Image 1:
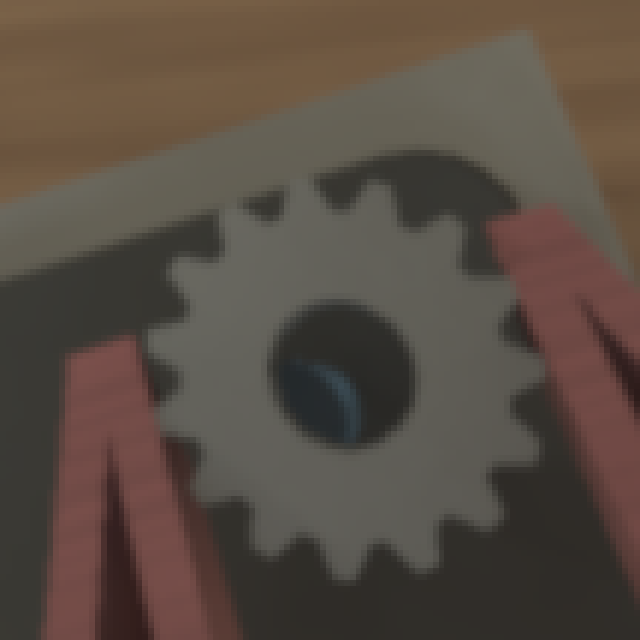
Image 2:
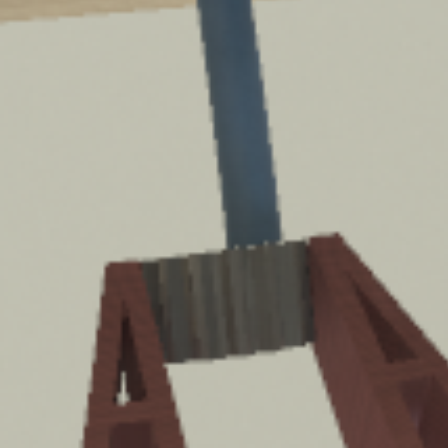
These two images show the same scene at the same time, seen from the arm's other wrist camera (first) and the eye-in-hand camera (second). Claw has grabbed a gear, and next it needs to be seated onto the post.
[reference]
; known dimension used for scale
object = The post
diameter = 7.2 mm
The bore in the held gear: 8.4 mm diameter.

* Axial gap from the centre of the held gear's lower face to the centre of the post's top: 0 mm
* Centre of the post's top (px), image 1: [288, 420]
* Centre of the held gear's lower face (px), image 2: [219, 251]
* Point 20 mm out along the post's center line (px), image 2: [270, 401]
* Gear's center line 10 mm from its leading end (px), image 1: [343, 374]
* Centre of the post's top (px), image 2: [254, 245]
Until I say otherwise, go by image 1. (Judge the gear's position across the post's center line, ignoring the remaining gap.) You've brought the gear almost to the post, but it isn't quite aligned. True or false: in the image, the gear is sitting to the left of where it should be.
False
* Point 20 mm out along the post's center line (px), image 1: [274, 426]
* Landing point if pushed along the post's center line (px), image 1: [346, 374]
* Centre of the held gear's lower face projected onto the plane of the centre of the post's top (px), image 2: [219, 250]
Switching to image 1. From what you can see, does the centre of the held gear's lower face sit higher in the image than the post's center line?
Yes
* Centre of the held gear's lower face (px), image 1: [346, 374]
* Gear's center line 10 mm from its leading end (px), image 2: [227, 329]
